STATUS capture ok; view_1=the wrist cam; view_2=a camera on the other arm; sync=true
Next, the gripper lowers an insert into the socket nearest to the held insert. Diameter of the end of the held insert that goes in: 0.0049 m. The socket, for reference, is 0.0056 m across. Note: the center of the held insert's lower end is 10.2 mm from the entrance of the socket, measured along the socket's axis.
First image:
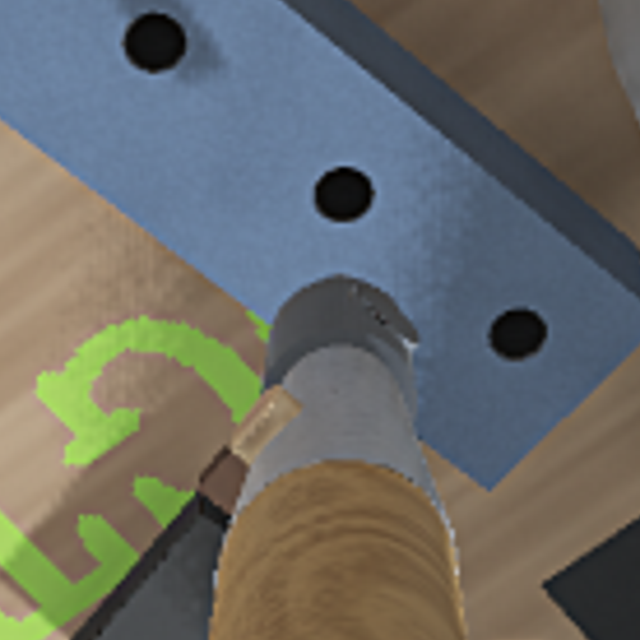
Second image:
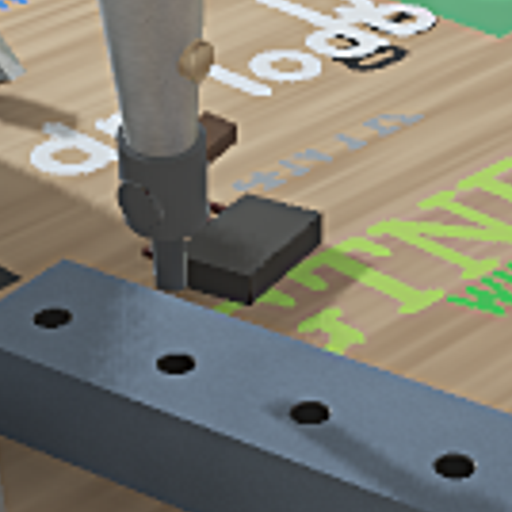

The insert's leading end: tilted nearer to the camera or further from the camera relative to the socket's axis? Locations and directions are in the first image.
further
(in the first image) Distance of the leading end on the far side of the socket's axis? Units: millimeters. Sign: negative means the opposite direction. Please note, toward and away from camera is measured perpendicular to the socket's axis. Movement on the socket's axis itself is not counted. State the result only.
6
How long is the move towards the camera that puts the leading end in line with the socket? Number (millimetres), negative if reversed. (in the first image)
6
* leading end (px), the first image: (338, 298)
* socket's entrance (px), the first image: (343, 194)
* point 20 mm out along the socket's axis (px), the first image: (344, 296)
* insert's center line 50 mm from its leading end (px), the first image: (338, 567)
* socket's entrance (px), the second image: (176, 363)
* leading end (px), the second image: (171, 282)
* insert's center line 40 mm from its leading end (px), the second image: (153, 33)
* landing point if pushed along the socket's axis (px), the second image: (176, 343)
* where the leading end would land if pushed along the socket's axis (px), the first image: (339, 247)
